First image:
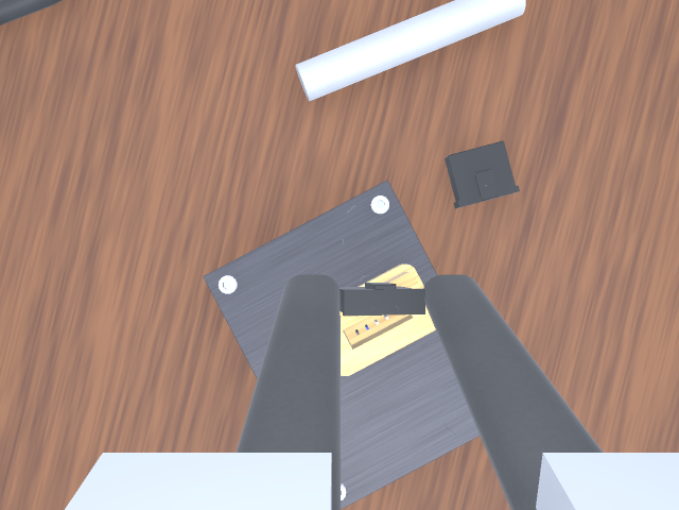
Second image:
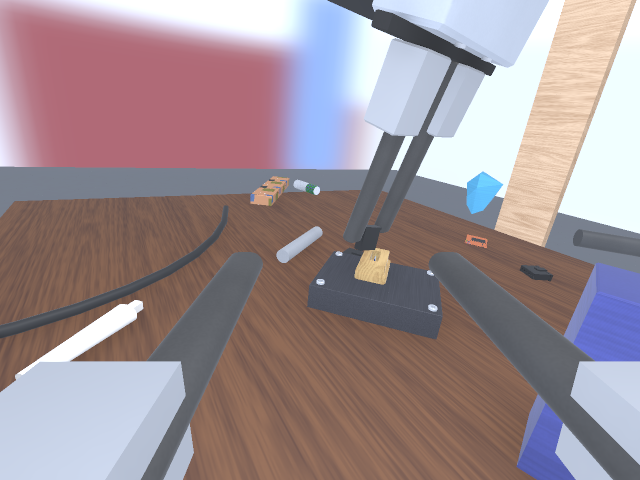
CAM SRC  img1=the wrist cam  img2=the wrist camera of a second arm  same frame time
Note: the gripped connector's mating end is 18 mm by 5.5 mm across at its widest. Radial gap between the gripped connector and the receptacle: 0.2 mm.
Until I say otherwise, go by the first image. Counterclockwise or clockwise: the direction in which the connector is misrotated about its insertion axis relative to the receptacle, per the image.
clockwise

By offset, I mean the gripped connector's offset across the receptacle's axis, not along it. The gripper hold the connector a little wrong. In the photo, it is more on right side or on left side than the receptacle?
Left side

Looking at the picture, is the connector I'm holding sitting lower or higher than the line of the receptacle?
higher

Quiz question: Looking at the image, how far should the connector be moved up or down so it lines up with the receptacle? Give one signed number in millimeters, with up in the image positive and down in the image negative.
-7.4 mm

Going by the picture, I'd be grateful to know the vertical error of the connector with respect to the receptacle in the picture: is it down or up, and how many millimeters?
Up, 7.4 mm

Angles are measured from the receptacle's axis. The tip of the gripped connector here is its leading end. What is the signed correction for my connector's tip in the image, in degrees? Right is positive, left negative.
10°

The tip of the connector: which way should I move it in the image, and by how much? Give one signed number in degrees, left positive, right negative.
-10°

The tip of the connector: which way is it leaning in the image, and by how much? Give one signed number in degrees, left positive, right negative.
10°
